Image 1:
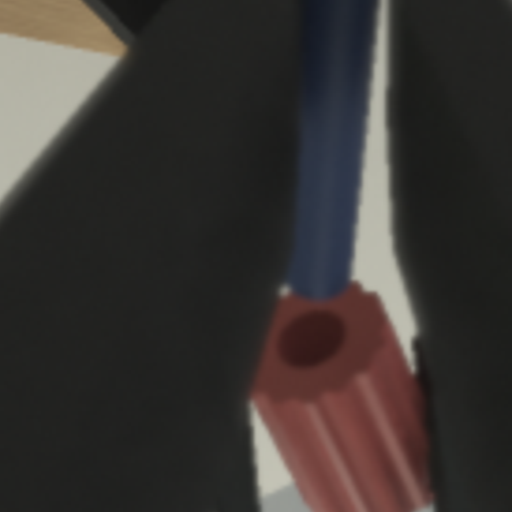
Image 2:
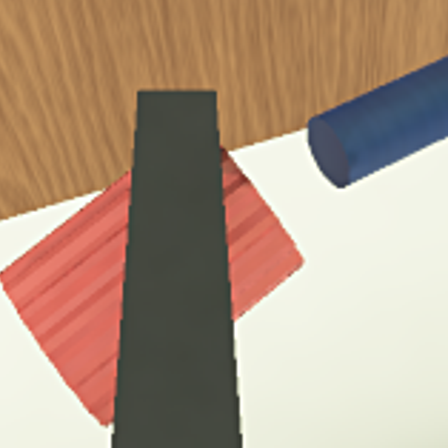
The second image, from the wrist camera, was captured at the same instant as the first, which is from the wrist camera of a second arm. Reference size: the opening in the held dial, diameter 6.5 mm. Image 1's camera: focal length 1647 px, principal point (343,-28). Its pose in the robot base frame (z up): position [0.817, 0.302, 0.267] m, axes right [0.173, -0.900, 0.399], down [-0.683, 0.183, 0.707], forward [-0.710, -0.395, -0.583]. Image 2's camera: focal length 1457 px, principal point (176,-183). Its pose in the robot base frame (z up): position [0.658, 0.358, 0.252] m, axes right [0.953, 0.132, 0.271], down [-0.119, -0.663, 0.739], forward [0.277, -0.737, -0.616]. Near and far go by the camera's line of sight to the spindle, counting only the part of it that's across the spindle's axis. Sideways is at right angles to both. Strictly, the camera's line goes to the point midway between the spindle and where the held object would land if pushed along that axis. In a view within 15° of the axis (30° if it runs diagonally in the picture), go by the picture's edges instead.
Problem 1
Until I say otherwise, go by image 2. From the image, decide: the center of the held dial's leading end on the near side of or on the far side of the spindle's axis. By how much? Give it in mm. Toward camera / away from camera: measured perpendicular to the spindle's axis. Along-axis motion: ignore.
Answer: Far side, 0.1 mm
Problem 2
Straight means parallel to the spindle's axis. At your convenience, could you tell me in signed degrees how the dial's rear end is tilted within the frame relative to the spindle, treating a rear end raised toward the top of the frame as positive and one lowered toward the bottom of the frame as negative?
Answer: -13.2°
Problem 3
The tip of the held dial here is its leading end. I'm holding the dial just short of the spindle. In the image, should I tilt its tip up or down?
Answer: Down
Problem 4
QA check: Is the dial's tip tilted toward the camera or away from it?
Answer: The tip is tilted 17.1° toward the camera.
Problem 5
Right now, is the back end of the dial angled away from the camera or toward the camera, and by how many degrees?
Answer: Away from the camera, 17.1 degrees
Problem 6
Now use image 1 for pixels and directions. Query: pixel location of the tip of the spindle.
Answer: (316,274)
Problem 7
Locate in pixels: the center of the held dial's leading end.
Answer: (311,338)
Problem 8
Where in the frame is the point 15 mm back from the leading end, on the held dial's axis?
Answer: (360,442)
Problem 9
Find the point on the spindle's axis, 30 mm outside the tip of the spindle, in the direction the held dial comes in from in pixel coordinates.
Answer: (296,503)
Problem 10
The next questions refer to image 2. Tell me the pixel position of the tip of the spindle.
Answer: (327,152)
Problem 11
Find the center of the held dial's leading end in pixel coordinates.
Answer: (248,190)
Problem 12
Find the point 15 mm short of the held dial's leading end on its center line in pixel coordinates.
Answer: (98,311)
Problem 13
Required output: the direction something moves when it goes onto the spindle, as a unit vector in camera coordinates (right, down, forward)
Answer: [0.86, -0.29, 0.42]
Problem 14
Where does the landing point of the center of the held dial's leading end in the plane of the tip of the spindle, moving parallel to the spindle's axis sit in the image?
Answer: (327,153)
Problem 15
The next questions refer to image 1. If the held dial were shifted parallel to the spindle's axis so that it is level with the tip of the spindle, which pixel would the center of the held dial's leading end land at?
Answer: (317,274)
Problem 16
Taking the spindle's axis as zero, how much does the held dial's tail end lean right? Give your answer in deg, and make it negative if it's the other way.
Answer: 21.1
